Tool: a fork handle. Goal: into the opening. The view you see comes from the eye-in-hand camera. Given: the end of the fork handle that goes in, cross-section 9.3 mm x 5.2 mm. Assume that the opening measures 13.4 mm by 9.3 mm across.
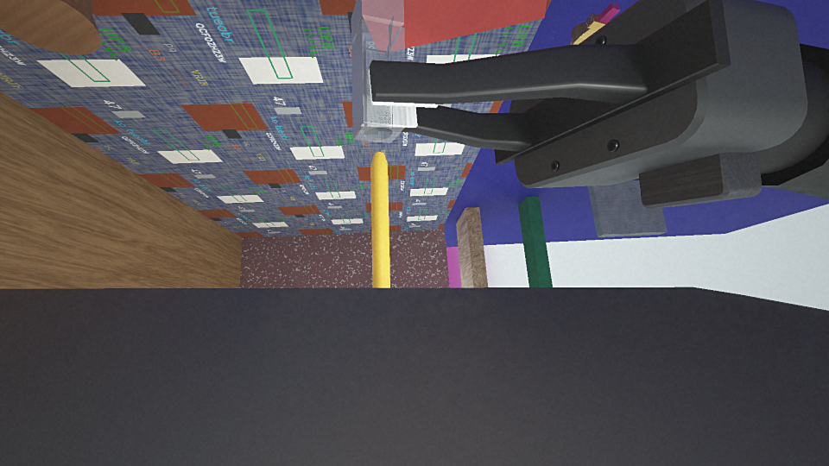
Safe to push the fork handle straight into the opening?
Yes. It's lined up and straight, so guide it straight in.
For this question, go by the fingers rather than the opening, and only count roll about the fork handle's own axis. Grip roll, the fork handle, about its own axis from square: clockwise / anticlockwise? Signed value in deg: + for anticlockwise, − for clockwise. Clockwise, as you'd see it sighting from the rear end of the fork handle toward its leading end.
-20
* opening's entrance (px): [378, 134]
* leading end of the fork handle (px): [378, 154]
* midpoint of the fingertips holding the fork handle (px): [383, 328]
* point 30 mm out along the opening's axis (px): [380, 215]
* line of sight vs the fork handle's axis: 74°
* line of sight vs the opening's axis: 71°
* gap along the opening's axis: 7.4 mm
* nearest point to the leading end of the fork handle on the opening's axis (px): [378, 153]
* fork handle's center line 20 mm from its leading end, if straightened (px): [379, 208]
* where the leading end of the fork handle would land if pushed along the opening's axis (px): [378, 134]
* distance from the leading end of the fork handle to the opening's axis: 0.4 mm
